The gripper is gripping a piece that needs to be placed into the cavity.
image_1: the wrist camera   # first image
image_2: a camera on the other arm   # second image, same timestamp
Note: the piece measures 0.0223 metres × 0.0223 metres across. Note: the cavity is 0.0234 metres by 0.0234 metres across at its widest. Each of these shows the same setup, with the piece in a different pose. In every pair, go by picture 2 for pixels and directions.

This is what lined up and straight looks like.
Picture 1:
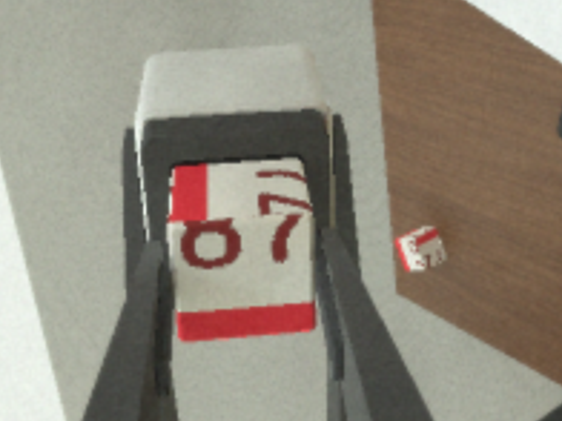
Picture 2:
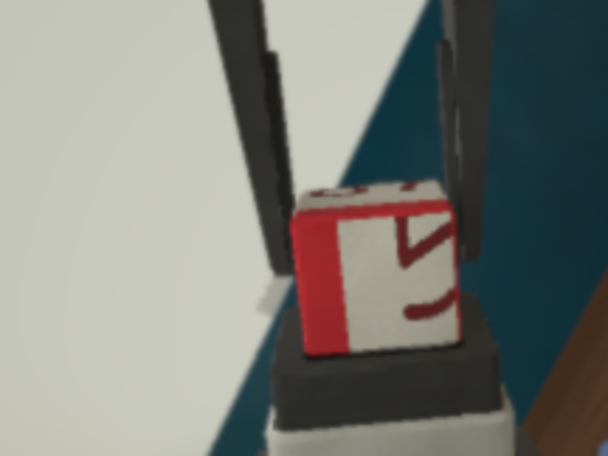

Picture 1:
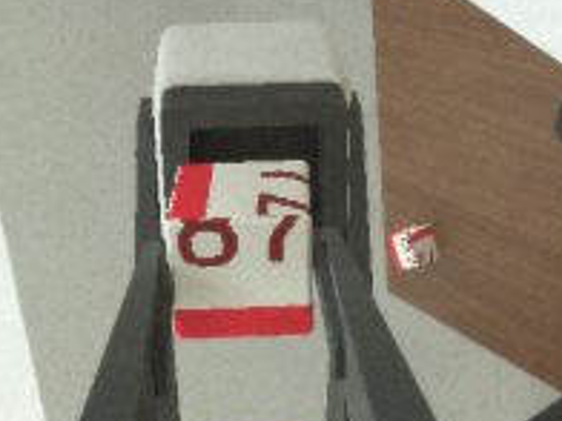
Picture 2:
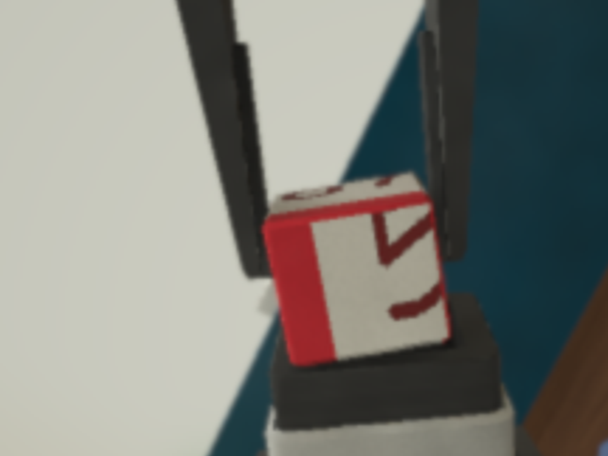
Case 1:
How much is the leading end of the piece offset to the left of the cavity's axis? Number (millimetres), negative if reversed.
2.0
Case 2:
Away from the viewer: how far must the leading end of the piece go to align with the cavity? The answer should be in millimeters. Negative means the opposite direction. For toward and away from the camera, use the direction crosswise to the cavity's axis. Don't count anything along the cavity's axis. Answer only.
5.0
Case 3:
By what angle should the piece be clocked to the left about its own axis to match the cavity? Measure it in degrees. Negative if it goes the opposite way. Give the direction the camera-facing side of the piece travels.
1.8
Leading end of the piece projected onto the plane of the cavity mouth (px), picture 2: [370, 340]
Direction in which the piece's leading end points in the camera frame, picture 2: [0.14, 0.93, 0.34]
